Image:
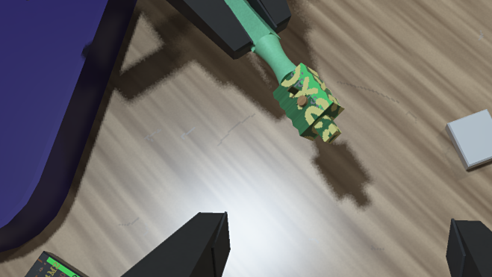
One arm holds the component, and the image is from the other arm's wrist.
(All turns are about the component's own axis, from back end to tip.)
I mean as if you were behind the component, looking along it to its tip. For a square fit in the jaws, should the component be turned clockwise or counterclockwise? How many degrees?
28 deg counterclockwise
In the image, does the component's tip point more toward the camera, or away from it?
toward
